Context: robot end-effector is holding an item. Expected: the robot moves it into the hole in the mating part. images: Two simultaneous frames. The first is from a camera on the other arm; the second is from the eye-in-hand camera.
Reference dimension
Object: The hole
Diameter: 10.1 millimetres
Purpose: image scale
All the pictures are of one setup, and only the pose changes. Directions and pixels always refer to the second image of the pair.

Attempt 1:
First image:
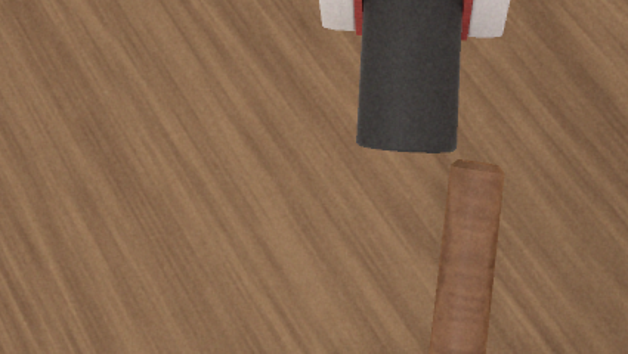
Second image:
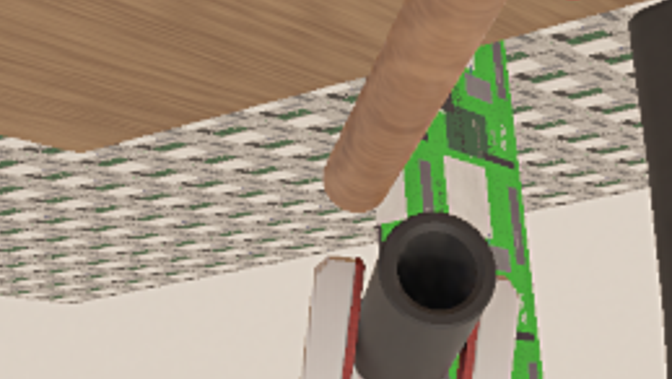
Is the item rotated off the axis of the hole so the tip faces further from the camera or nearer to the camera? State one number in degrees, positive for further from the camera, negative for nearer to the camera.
1
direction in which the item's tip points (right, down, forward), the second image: [-0.20, 0.50, 0.84]

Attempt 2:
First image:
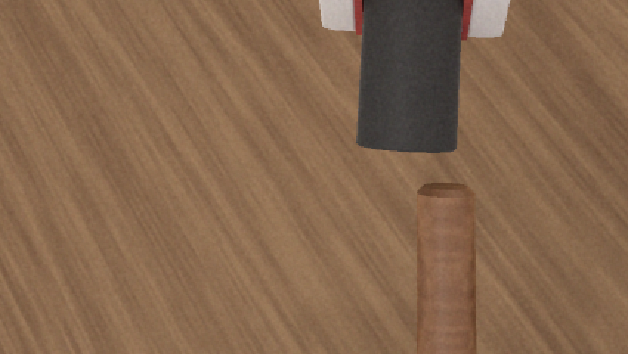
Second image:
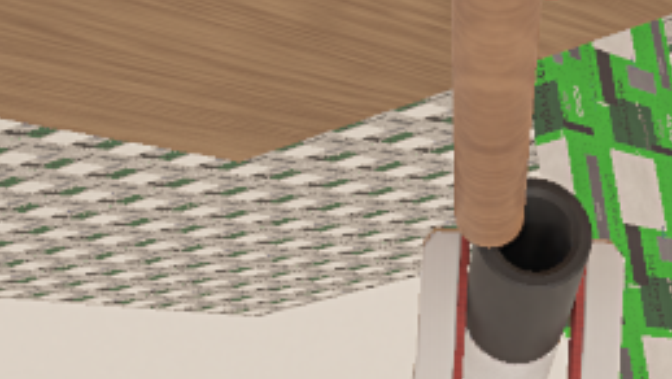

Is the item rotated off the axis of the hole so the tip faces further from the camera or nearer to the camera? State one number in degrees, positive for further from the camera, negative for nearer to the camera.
0
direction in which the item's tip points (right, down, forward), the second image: [0.05, 0.57, 0.82]
